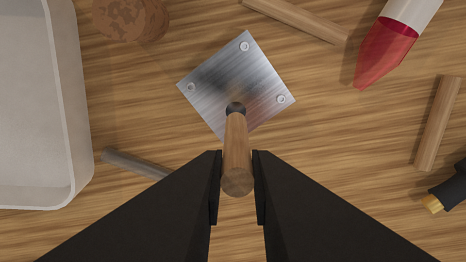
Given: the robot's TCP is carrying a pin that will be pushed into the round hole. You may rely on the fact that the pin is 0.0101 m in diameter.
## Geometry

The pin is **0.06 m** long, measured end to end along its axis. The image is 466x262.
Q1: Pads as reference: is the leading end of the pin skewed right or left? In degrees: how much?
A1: Left, 1 degree
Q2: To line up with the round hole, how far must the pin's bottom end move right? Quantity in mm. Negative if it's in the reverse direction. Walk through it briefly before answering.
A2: Leading end at (235, 122), round hole at (235, 111)
Gap along the axis ≈ 10.6 mm
Pushed straight in, it lands at (235, 116)
Its miss has a component of 0.1 px right
Scale that way ≈ 1.92 px/mm
Offset = 0.1 / 1.92 = 0.1 mm
So: -0.1
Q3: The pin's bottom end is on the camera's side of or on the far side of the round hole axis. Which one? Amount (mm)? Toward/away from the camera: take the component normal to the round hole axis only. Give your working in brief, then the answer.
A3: Leading end at (235, 122), round hole at (235, 111)
Gap along the axis ≈ 10.6 mm
Pushed straight in, it lands at (235, 116)
Its miss has a component of 4.4 px away from the camera
Scale that way ≈ 1.85 px/mm
Offset = 4.4 / 1.85 = 2.4 mm
So: Far side, 2.4 mm
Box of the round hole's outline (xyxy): [225, 101, 246, 121]
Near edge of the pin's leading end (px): (235, 112)
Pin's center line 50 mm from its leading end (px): (237, 167)
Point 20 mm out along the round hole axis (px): (235, 123)
